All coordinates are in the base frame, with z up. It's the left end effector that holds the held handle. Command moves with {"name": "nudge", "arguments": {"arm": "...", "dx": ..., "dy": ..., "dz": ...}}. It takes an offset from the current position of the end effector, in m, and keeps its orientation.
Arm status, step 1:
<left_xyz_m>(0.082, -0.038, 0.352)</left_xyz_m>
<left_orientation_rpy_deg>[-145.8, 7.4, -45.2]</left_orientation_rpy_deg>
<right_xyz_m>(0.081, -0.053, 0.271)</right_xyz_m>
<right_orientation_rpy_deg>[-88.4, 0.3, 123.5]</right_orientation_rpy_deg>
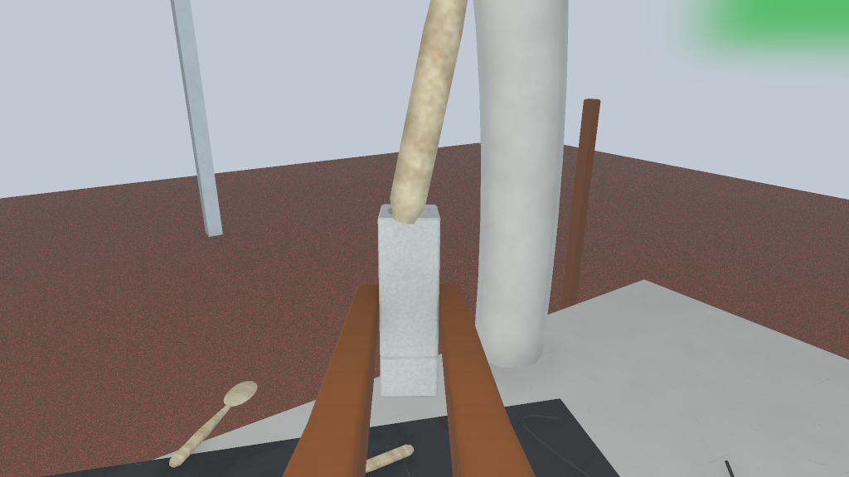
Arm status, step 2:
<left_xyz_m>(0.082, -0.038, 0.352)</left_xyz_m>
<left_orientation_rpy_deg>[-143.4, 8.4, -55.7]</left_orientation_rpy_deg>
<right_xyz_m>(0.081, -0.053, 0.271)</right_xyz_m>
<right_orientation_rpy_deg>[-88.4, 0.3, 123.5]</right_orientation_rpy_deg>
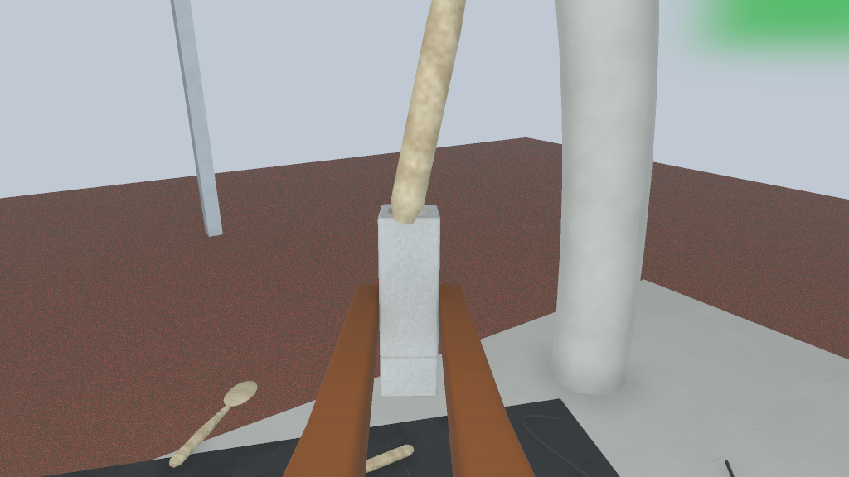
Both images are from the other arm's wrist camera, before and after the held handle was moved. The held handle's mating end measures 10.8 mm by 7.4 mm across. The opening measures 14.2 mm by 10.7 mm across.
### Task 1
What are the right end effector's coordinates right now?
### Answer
(0.081, -0.053, 0.271)
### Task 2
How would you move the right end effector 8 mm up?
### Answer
{"name": "nudge", "arguments": {"arm": "right", "dx": 0.000, "dy": 0.000, "dz": 0.008}}
